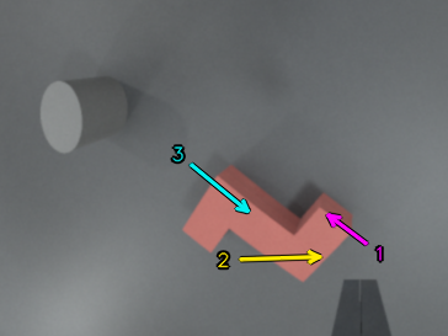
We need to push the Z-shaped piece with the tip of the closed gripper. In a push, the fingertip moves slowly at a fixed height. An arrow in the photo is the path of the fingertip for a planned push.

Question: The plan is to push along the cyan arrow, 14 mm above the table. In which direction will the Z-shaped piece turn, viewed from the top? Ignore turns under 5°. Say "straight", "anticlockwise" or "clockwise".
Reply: straight
